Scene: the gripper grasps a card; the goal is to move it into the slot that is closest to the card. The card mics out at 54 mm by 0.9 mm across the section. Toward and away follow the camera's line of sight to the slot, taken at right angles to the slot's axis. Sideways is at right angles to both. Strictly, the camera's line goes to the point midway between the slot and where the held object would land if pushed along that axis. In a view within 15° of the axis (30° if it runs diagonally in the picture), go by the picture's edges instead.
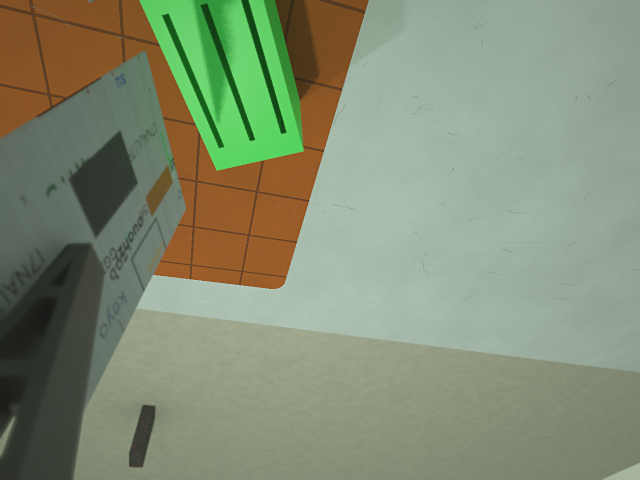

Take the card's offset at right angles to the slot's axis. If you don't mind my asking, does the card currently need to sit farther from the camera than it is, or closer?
closer
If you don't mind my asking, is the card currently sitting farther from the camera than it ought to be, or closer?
farther
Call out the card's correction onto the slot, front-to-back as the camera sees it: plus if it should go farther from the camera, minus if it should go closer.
-1.6 mm
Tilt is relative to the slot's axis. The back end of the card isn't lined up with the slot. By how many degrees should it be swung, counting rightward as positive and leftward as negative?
+5°
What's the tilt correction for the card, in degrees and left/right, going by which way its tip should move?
5° left
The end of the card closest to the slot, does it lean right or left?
It leans right.
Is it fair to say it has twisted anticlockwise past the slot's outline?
No
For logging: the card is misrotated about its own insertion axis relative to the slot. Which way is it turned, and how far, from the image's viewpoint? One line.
clockwise 12 degrees
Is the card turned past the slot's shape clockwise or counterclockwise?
clockwise
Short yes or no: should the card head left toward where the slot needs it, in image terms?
No
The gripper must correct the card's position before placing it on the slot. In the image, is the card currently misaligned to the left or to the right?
To the left
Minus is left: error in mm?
-1.5 mm
